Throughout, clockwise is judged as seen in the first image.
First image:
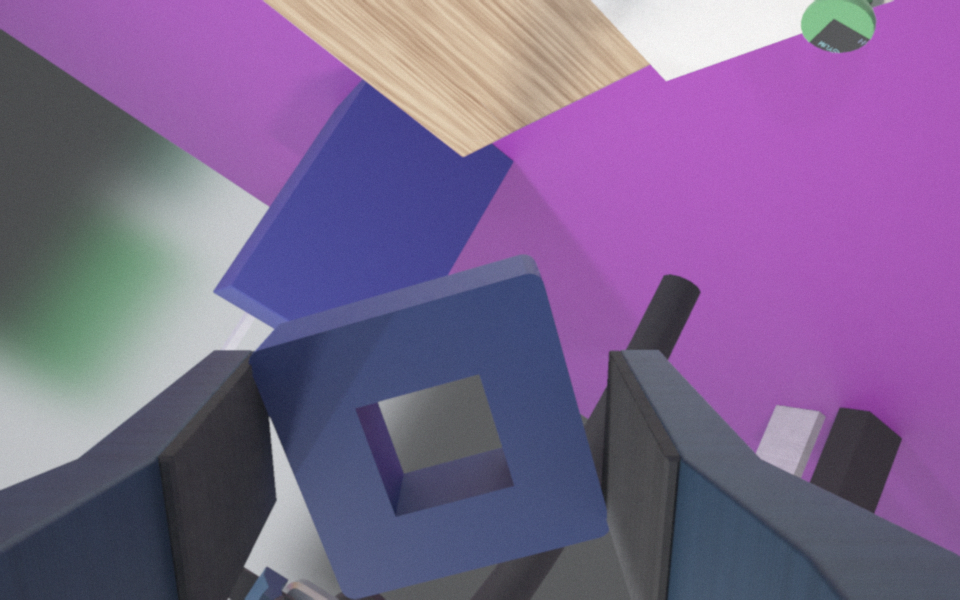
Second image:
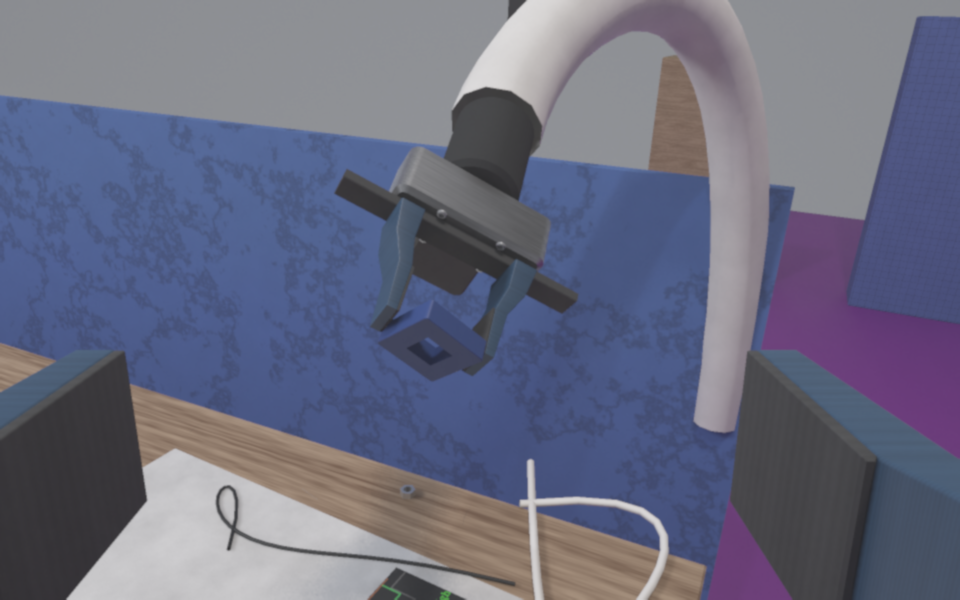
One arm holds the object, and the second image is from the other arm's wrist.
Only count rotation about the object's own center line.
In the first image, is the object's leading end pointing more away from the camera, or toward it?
Away
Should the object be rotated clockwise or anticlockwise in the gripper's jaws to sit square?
Clockwise
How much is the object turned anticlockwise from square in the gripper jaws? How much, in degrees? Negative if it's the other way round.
+16
